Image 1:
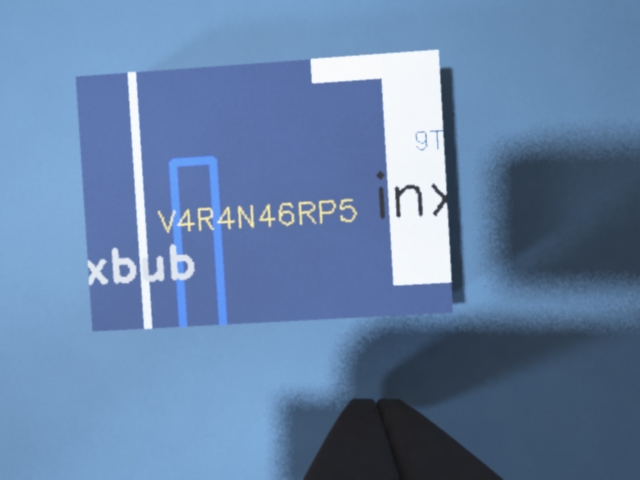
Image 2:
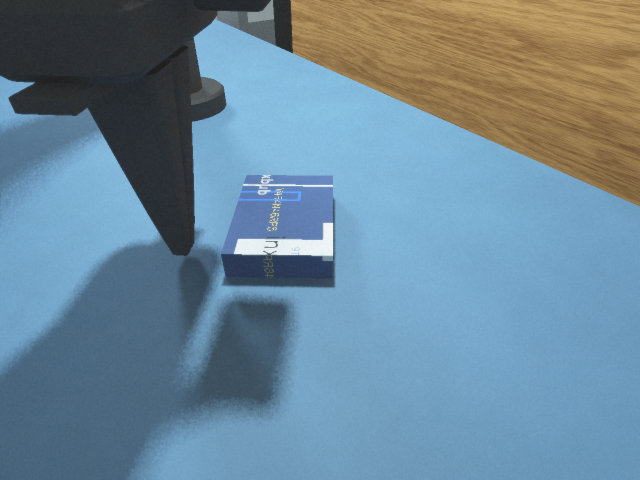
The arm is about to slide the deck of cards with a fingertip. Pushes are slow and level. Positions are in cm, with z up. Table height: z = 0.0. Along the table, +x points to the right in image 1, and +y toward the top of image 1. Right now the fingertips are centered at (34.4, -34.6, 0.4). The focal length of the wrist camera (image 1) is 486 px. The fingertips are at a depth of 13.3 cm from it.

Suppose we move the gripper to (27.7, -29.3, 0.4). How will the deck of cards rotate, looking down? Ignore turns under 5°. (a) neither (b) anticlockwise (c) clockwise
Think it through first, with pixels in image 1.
The push goes from (375, 414) to (132, 222).
In image 1, it goes mostly left.
The center of mass is at (267, 196).
The push's line passes below the center of mass.
Pushing left, below the center of mass, turns it clockwise.
Answer: c
